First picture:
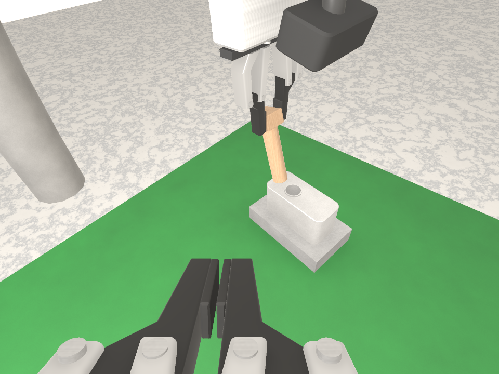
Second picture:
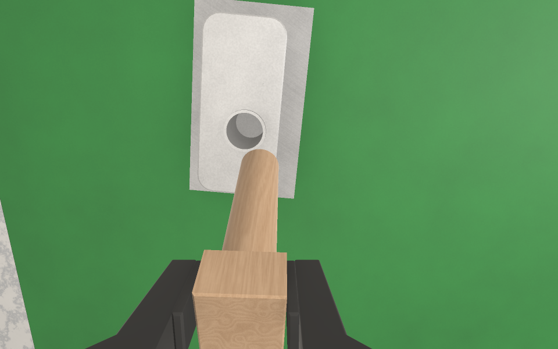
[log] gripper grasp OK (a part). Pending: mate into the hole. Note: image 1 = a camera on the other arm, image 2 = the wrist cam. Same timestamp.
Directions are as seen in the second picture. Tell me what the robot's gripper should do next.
Tilt the part's back end 16° toward the top of the picture, pivoting on its leading end. Move the part 7.6 mm left and 12.6 mm toward the top of the picture. Then slide it straight in.
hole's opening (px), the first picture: (293, 190)
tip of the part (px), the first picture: (280, 179)
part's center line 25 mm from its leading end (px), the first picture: (276, 159)
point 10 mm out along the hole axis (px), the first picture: (293, 183)
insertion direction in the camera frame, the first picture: [0.04, 0.71, 0.71]
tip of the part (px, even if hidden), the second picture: (260, 164)
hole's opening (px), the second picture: (244, 131)
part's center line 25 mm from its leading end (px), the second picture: (256, 197)
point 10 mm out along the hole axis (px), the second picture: (242, 134)
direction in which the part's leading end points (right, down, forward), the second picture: [0.01, -0.51, 0.86]
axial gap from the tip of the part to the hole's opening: 13.4 mm
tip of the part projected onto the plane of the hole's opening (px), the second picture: (261, 158)
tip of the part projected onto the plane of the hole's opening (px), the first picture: (280, 188)
